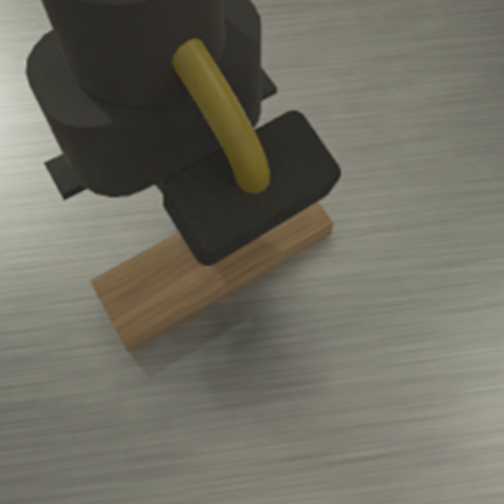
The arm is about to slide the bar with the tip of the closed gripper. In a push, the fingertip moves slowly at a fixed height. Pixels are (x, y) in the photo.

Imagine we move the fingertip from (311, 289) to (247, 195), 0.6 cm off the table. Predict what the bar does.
It slides, and turns counterclockwise by about 35° (seen from above).
